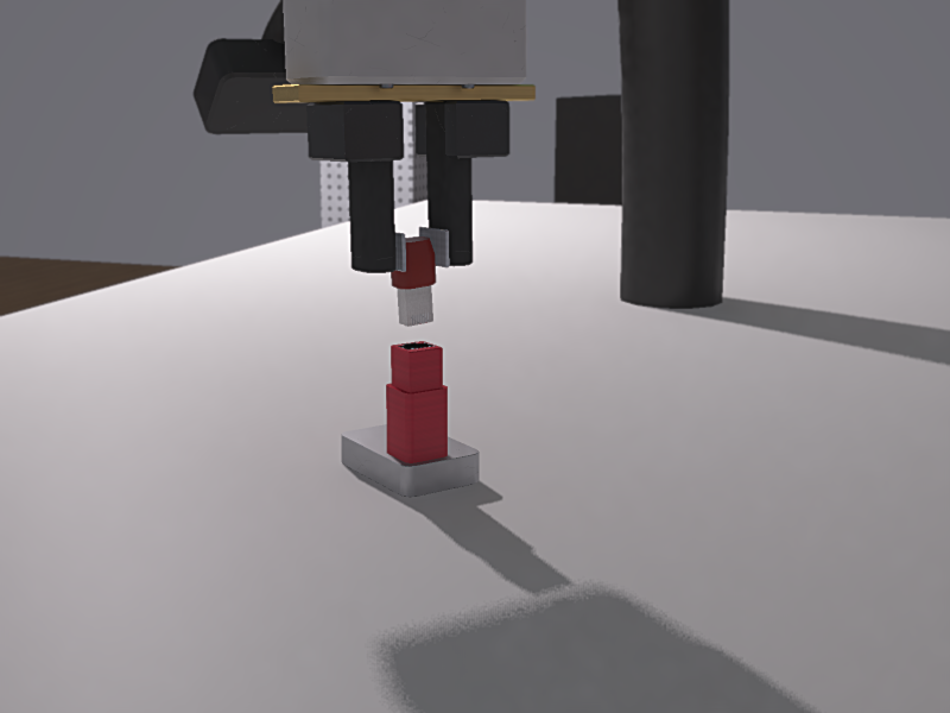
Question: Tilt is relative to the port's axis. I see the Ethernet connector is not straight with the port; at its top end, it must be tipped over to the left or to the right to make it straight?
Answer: It must be tipped to the right.

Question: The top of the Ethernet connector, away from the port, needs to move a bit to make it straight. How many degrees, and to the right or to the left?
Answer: 3° to the right
